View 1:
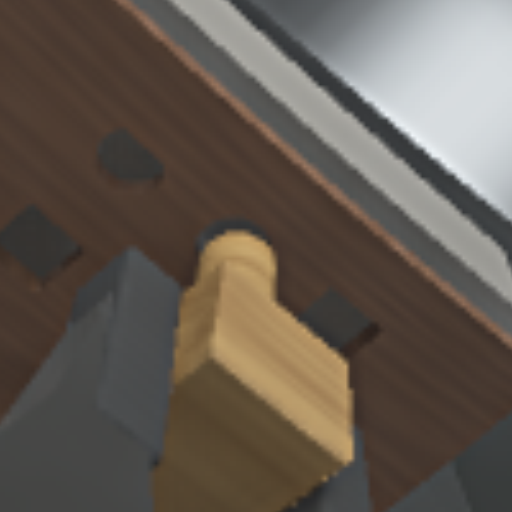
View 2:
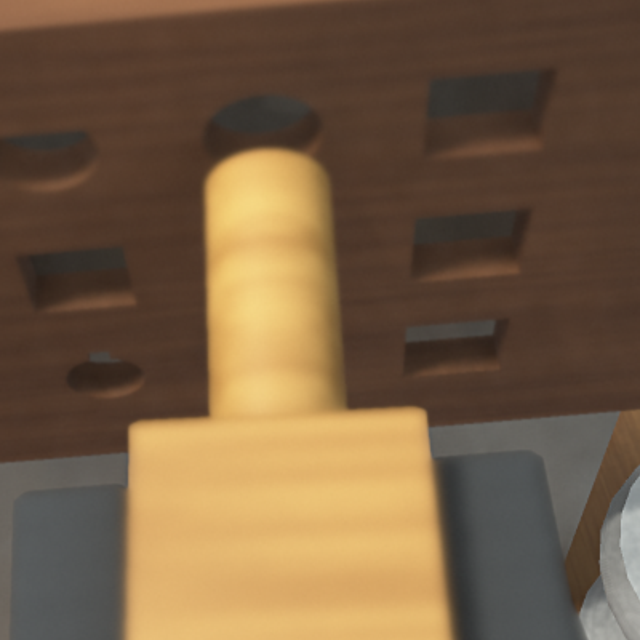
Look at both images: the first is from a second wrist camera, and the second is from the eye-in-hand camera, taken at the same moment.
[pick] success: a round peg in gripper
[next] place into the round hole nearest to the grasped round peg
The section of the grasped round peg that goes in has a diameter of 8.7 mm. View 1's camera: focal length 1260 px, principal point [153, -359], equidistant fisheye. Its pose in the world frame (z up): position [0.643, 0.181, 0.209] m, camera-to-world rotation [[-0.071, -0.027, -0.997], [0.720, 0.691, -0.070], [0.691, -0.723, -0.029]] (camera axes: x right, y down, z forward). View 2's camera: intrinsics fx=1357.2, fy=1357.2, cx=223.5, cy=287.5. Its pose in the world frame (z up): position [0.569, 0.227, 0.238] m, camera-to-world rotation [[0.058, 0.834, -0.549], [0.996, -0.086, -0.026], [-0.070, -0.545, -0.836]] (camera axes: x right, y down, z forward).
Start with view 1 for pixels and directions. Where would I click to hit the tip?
[237, 266]
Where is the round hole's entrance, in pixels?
[233, 250]
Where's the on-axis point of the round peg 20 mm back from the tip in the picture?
[226, 350]
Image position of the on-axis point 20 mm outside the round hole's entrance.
[230, 331]
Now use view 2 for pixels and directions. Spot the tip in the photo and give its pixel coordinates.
[267, 187]
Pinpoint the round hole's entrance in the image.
[263, 135]
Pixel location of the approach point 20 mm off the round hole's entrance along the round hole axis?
[285, 368]
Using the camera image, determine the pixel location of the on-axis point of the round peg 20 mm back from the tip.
[279, 441]
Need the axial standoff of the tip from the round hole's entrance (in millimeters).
5.5
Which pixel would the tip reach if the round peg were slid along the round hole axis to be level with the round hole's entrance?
[261, 128]
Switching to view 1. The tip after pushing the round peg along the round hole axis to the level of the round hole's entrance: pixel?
[237, 246]
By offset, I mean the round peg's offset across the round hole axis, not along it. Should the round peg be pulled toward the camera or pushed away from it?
pushed
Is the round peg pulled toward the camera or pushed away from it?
pulled
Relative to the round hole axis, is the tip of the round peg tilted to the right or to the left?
right
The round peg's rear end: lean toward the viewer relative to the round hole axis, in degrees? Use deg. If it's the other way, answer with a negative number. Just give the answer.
1
